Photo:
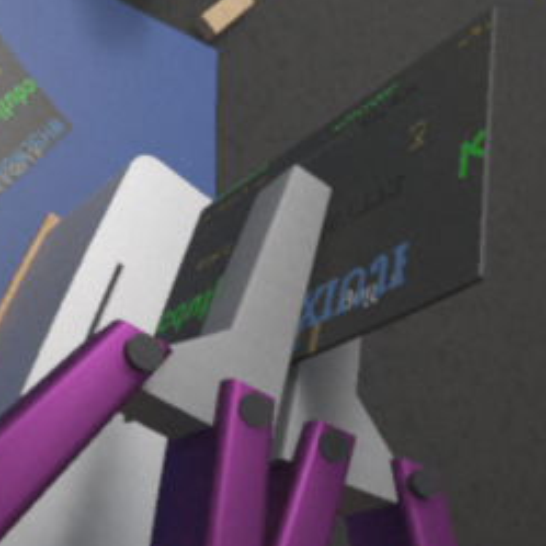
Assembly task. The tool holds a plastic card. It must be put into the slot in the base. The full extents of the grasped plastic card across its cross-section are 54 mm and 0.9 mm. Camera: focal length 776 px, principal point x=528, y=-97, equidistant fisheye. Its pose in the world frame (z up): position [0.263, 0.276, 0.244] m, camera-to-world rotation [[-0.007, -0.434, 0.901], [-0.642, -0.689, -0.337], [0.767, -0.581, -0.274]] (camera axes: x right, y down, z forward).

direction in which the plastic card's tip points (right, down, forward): [-0.76, 0.58, 0.28]
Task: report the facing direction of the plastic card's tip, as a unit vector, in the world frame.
[0.00, 0.00, -1.00]
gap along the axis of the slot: 40.1 mm
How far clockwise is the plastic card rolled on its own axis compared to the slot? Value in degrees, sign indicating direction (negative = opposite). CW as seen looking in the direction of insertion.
0
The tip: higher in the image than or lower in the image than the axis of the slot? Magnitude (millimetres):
0.1 mm higher
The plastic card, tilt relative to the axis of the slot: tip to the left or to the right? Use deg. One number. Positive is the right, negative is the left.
0
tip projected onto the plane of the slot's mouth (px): x=84, y=350
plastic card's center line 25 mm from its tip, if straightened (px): x=233, y=270
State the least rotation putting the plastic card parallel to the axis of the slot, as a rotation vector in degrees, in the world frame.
[0, 0, 0]
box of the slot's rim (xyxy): [44, 266, 122, 445]
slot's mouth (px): x=84, y=350
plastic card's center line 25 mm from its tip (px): x=233, y=270
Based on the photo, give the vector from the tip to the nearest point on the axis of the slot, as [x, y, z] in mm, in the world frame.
[-0.1, -0.1, 0.0]
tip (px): x=165, y=308
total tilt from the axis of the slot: 0°
